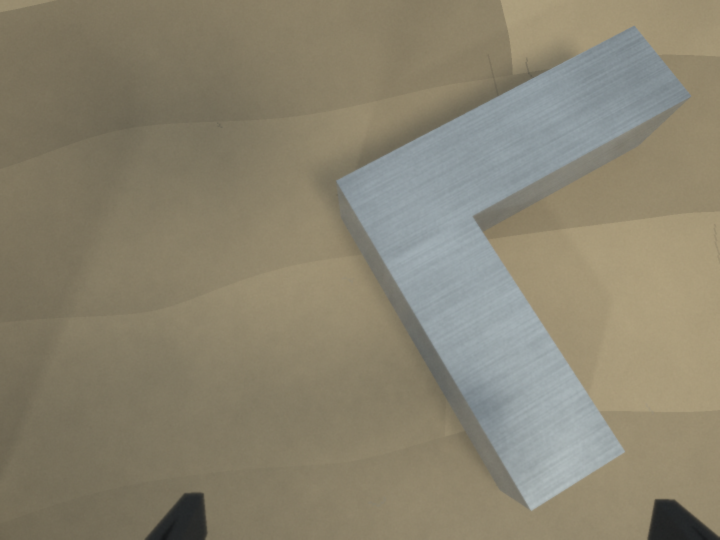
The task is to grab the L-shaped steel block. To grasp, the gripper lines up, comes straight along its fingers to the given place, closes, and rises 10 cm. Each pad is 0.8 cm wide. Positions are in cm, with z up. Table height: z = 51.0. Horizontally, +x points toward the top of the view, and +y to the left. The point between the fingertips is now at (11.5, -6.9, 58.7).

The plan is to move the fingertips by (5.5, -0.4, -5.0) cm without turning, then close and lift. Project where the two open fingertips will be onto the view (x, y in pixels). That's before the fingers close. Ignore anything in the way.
(285, 262) and (542, 264)

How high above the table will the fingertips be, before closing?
2.7 cm

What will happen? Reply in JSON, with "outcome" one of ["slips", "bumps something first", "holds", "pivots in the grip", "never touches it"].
{"outcome": "slips"}
